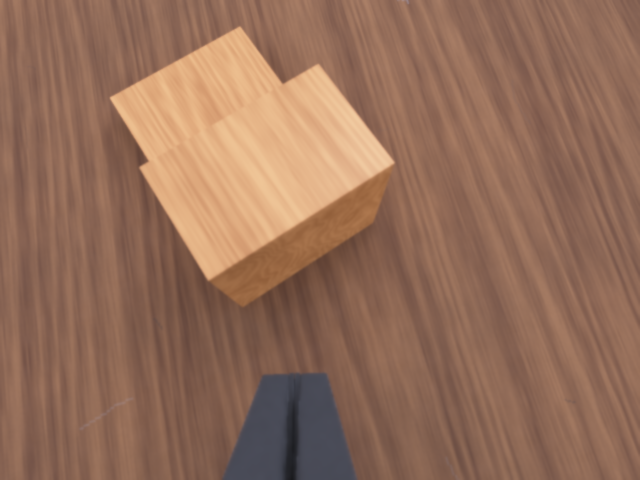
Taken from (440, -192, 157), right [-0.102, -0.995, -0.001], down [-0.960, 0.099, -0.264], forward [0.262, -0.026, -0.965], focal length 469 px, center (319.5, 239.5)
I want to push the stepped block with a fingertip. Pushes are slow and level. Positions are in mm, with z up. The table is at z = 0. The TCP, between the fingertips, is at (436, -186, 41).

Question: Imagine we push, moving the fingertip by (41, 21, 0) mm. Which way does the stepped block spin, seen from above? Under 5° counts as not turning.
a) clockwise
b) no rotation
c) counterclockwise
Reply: a

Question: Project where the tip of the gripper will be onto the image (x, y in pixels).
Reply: (199, 231)

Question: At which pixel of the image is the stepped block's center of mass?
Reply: (258, 177)

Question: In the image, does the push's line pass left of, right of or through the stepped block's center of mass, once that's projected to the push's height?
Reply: Left of it

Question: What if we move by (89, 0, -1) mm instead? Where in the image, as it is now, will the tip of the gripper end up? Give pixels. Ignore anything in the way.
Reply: (268, 66)

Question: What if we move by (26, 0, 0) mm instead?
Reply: (286, 282)
